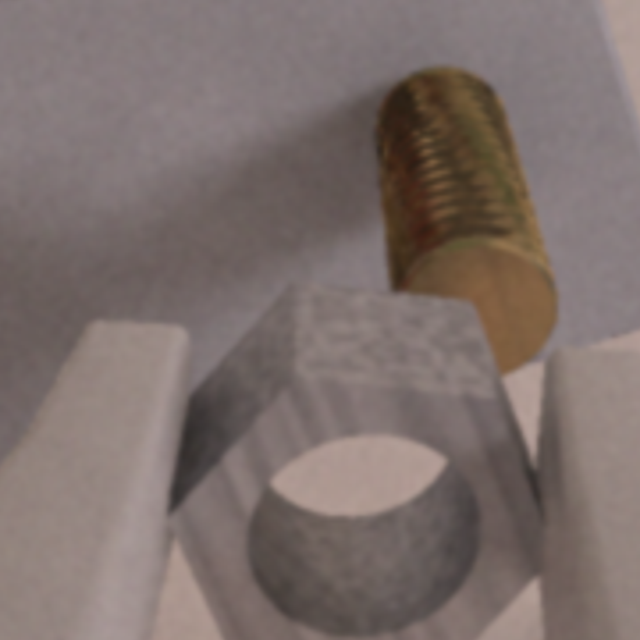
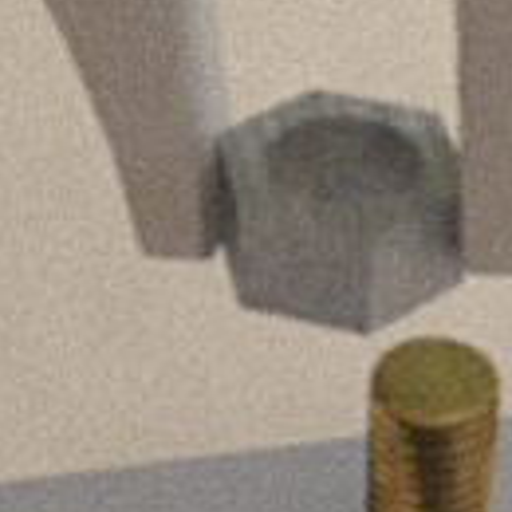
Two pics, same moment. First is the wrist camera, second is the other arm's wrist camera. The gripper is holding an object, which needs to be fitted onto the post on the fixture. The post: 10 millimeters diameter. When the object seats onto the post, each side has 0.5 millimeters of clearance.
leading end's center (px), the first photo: (354, 425)
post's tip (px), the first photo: (477, 314)
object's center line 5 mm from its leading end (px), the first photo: (360, 488)
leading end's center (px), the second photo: (337, 259)
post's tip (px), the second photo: (435, 375)
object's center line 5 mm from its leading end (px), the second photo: (340, 201)
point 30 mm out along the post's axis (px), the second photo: (458, 22)
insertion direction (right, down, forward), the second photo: [0.02, 0.72, 0.70]
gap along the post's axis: 10 mm
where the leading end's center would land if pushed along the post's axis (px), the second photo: (335, 364)
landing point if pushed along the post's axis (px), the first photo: (348, 314)
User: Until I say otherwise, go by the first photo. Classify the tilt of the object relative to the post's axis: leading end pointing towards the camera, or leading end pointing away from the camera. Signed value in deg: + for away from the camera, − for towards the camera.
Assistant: 2
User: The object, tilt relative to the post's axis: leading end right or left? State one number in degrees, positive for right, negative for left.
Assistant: -1
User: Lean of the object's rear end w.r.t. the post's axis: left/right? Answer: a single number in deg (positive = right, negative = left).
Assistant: 1
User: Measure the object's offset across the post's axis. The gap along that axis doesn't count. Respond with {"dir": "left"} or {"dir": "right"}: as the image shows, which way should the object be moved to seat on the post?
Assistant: {"dir": "right"}
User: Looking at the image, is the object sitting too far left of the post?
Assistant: Yes
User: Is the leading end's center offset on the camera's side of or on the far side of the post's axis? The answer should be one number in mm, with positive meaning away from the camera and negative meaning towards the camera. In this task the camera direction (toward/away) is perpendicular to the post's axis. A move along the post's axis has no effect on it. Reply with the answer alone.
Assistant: -1
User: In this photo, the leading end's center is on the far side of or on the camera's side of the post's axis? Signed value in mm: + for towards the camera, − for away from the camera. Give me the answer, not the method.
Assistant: 1
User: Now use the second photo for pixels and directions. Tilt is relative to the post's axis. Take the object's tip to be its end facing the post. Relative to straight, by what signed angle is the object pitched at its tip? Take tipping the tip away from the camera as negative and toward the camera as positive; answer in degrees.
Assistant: +2°
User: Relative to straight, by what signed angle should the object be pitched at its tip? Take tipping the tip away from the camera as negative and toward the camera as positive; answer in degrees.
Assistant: -2°
